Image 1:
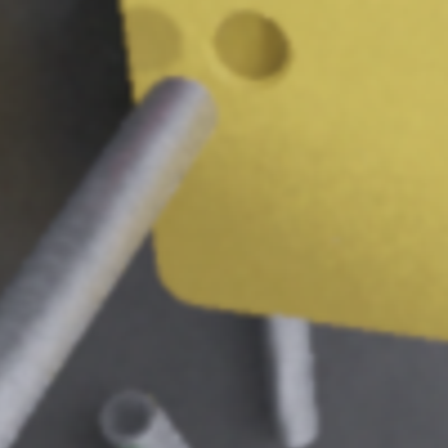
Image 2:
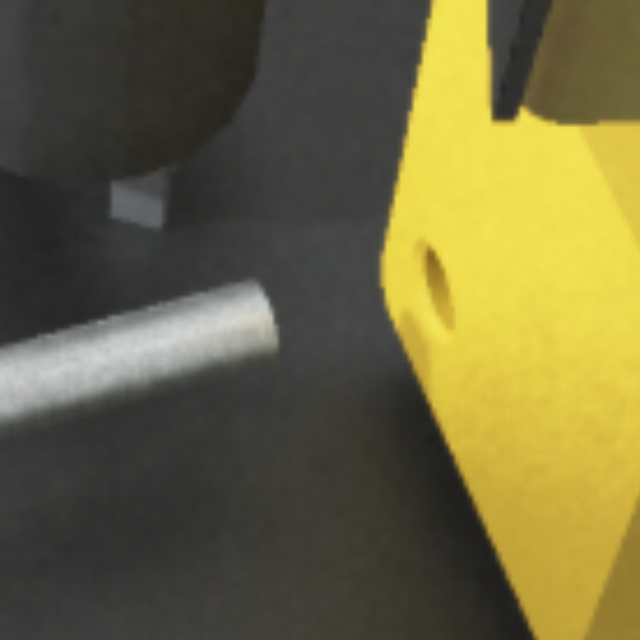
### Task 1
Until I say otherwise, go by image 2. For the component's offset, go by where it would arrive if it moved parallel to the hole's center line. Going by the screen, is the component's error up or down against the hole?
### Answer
The error is up on the screen.
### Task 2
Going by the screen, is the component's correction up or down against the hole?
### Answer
The correction is down on the screen.
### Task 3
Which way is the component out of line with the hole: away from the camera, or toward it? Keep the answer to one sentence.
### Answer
It is out of line away from the camera.
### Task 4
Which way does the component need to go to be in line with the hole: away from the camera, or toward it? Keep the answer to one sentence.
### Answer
It needs to go toward the camera.
